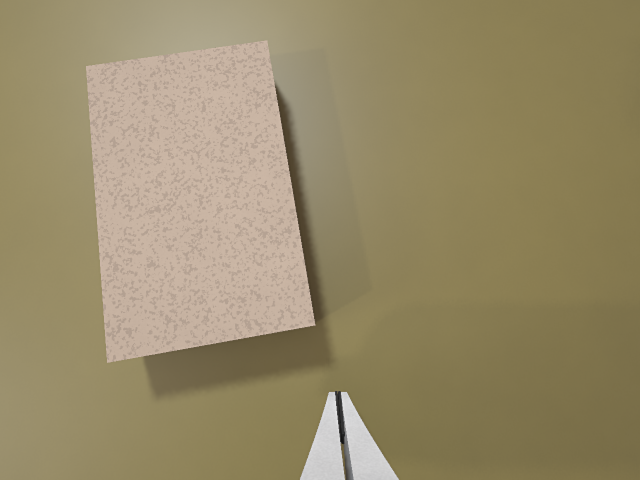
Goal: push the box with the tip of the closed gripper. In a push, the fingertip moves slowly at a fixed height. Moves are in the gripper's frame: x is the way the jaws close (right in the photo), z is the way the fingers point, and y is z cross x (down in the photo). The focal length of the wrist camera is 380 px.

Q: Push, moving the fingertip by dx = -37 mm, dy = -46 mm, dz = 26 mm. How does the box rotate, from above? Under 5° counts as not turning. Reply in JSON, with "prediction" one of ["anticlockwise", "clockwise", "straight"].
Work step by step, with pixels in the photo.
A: The push goes from (337, 396) to (249, 265).
In the photo, it goes mostly up.
The center of mass is at (204, 198).
The push's line passes through the center of mass.
Pushing up, through the center of mass, slides it with almost no turn.
Answer: {"prediction": "straight"}
